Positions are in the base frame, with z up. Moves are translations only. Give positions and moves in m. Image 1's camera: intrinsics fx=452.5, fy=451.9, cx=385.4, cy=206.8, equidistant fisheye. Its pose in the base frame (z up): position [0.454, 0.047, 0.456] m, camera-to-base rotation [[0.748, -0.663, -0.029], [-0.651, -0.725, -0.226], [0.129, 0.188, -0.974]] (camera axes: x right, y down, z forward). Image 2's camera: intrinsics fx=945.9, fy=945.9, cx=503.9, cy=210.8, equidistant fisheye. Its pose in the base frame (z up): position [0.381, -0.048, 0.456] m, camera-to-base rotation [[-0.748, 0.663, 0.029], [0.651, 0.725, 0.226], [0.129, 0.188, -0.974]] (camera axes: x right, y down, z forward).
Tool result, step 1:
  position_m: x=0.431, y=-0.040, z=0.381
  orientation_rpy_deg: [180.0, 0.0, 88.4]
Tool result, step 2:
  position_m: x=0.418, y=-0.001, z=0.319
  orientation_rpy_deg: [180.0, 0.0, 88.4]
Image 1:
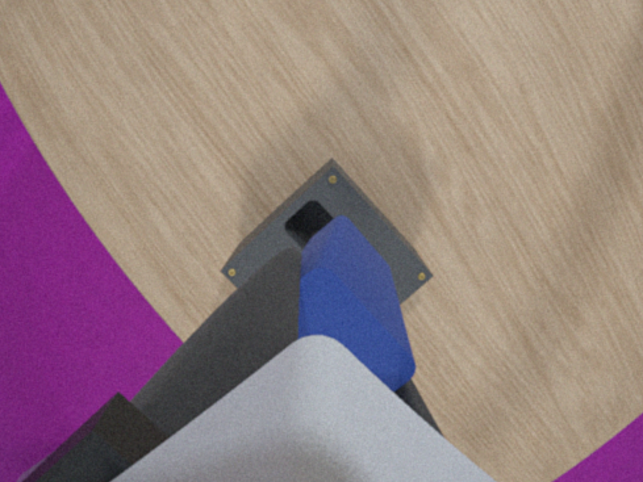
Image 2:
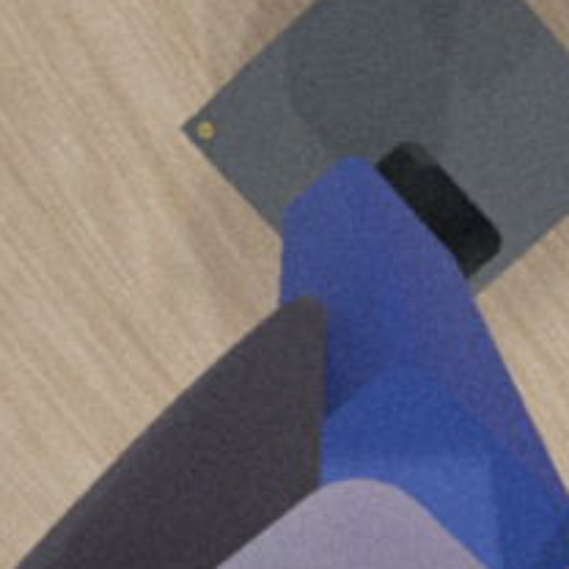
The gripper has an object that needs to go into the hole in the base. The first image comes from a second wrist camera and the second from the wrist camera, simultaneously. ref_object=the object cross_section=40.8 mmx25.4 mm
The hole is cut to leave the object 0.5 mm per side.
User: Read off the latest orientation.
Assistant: [180.0, 0.0, 88.4]

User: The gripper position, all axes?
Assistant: x=0.418, y=-0.001, z=0.319

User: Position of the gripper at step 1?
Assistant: x=0.431, y=-0.040, z=0.381
